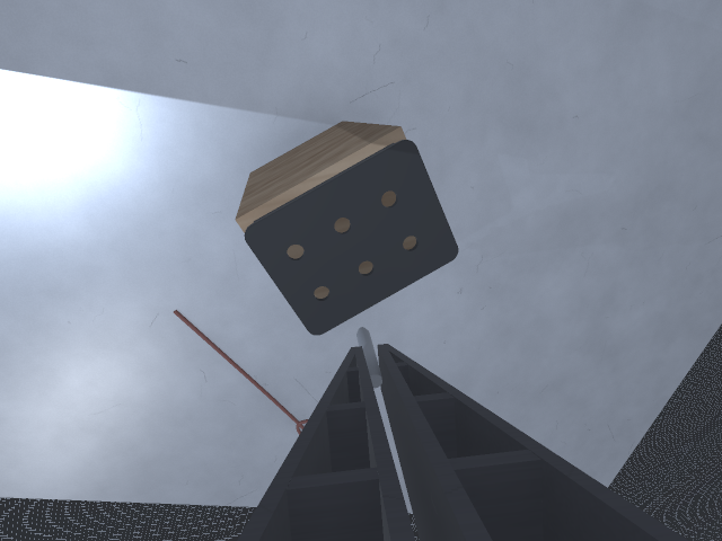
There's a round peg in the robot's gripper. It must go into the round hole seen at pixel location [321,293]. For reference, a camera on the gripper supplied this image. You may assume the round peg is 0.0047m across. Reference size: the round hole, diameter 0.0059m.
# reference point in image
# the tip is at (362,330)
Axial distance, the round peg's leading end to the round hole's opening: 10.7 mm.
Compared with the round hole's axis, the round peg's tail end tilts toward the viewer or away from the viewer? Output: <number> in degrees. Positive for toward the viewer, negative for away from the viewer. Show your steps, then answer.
If it were straight, the round peg would be seen about 33° from end-on
It's seen about 31° from end-on
Its tail end leans 33 - 31 = 2° toward the viewer, so its tip points away from the viewer
Answer: 2
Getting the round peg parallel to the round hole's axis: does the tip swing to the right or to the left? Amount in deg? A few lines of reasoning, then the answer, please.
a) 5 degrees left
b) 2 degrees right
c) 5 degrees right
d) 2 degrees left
Tip at (362,330)
20 mm back along its center line: (370,363)
If it were straight, that would be at (376,363)
The difference has a component of 5.7 px to the left
At about 3.25 px/mm, that's 5.7 / 3.25 = 1.8 mm
Its tail end leans asin(1.8 / 20) = 5° that way, so its tip points to the right
Answer: a
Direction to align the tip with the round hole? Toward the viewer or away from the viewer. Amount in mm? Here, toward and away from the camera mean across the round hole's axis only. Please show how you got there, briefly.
Tip at (362,330), round hole at (321,293)
Gap along the axis ≈ 10.7 mm
Pushed straight in, it lands at (356,316)
Its miss has a component of 33.1 px away from the viewer
Scale that way ≈ 2.36 px/mm
Offset = 33.1 / 2.36 = 14.0 mm
Answer: 14.0 mm toward
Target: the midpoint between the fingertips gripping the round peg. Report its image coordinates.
(371,367)
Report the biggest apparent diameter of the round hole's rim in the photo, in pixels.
16
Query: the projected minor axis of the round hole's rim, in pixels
14
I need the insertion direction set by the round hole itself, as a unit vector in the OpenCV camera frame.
[-0.22, -0.37, 0.90]
